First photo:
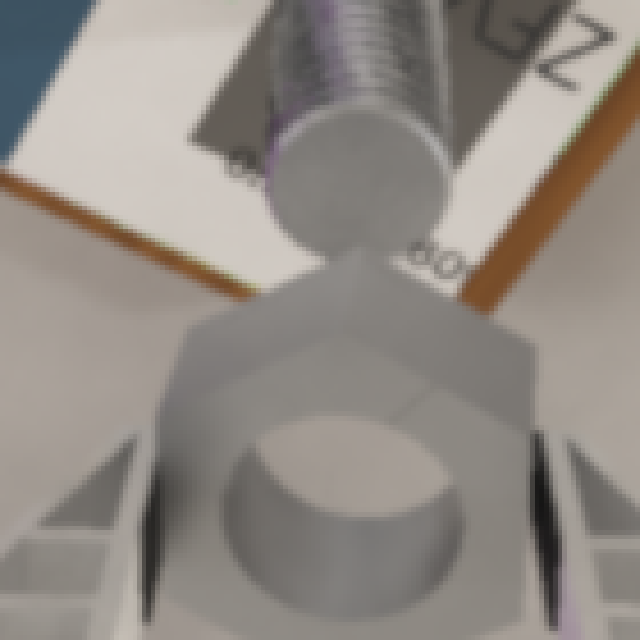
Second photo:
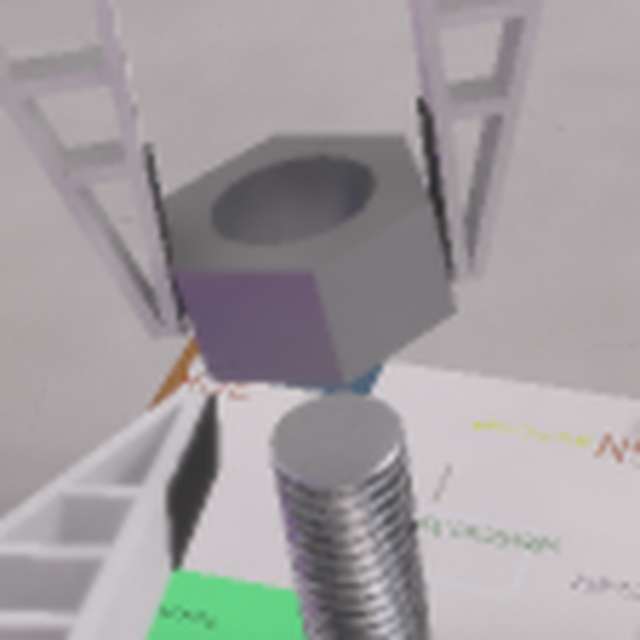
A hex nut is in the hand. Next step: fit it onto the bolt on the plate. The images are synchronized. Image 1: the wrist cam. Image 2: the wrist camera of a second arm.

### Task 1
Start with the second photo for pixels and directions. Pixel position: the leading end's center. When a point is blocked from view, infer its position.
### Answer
x=324, y=310
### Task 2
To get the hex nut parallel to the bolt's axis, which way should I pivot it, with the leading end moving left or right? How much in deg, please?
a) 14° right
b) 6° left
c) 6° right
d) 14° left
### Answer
b
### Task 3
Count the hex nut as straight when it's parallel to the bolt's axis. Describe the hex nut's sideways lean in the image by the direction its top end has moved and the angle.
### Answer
Left, 6°
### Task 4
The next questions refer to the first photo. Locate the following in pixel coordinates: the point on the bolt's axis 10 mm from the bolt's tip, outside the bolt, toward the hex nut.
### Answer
x=357, y=256
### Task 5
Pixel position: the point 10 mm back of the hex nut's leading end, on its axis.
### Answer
x=347, y=493
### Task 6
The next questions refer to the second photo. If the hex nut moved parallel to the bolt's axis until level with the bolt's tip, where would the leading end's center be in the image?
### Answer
x=349, y=470
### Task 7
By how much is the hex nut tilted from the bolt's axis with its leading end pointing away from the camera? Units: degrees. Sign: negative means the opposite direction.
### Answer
-7
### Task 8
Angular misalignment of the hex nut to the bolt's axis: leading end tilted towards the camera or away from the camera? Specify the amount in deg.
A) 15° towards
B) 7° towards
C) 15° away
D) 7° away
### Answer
B
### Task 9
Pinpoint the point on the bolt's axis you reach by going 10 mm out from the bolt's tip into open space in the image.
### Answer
x=326, y=370
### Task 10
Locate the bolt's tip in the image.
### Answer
x=336, y=435
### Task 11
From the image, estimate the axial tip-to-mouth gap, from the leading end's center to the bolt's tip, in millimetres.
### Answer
23 mm
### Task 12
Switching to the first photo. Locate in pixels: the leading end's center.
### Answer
x=361, y=422
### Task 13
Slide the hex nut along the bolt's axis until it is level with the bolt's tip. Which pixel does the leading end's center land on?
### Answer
x=362, y=250
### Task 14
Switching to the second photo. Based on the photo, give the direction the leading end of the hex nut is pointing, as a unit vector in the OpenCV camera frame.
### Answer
[0.16, 0.81, 0.57]
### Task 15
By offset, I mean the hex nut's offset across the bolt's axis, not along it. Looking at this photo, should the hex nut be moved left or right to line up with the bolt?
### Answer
It should be moved left.
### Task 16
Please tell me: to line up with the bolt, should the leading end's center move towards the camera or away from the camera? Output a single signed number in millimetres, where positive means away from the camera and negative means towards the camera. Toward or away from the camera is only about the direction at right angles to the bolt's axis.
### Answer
6
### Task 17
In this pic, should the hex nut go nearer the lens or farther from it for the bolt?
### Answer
Farther
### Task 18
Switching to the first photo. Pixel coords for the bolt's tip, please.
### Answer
x=358, y=189
